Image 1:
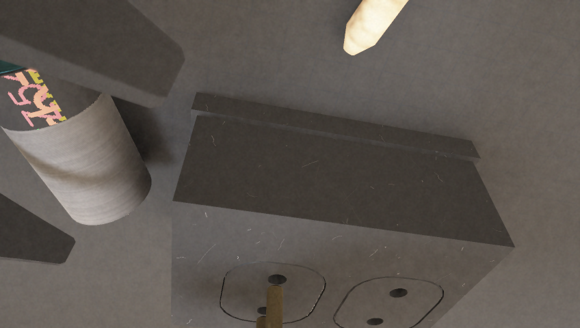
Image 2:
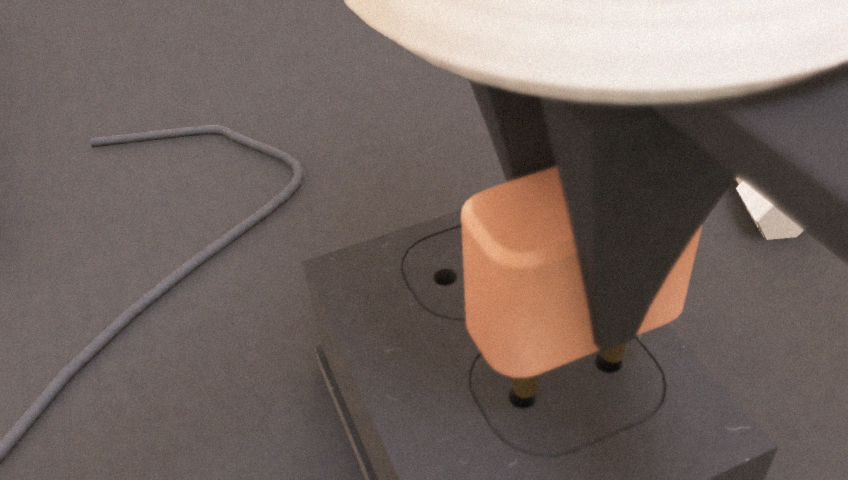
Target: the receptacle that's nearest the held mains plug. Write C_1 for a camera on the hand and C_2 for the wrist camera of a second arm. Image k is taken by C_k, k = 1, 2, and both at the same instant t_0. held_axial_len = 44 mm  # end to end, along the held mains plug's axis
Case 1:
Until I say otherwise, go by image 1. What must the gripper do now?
It's lined up and straight, so push it straight in.
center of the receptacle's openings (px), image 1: (270, 296)
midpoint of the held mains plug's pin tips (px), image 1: (269, 304)
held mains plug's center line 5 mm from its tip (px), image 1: (268, 321)
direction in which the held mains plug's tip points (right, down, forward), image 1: [0.00, -0.69, 0.72]
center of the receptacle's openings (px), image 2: (566, 379)
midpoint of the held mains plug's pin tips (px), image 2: (568, 372)
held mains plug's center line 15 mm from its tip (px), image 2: (573, 319)
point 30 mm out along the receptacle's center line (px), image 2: (576, 267)
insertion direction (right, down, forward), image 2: [0.07, 0.74, 0.67]
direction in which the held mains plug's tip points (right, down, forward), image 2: [0.07, 0.74, 0.67]
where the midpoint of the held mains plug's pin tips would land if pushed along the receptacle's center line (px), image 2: (568, 380)
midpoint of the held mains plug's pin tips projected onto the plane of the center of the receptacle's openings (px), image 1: (269, 296)
